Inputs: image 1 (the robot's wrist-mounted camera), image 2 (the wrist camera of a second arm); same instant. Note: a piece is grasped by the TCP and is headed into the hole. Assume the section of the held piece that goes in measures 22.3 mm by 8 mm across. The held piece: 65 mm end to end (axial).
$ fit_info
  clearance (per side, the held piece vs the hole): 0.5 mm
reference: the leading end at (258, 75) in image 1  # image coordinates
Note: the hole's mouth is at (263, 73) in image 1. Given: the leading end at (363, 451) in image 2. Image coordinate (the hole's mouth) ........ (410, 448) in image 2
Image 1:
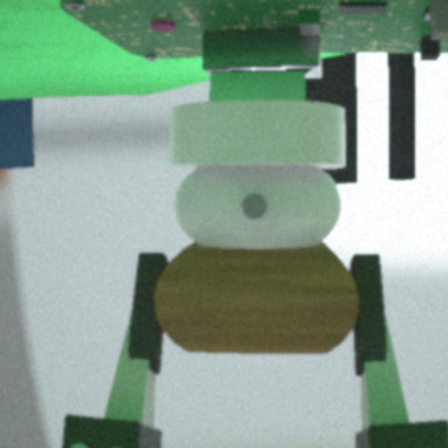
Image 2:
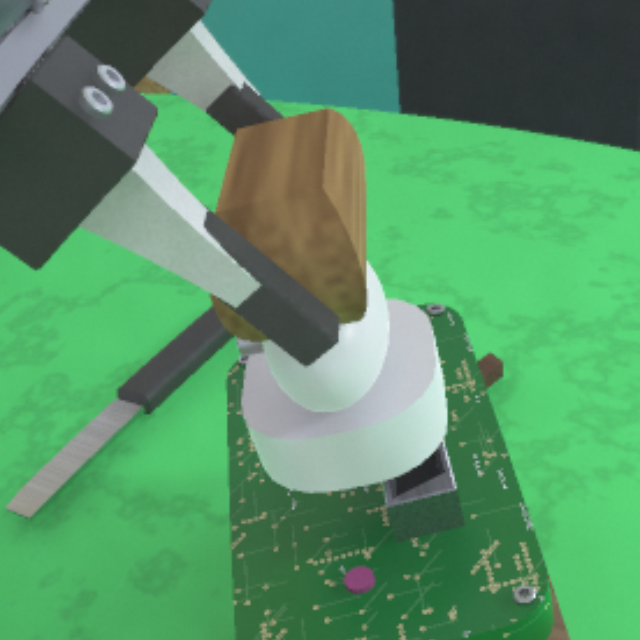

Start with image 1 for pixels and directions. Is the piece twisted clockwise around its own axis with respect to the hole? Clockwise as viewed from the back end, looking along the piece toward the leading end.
yes

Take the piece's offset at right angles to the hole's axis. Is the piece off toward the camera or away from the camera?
toward the camera

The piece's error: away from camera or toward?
Toward the camera.

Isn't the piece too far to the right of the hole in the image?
No
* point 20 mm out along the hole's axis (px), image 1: (263, 151)
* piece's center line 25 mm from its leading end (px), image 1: (257, 179)
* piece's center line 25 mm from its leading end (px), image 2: (333, 350)
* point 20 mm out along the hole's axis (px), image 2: (389, 369)
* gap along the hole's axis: 2.3 mm
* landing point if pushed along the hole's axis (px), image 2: (366, 459)
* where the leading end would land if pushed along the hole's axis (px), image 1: (258, 65)

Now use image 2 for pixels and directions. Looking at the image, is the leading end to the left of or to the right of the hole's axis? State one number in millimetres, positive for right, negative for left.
-8.9

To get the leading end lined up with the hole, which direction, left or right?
right
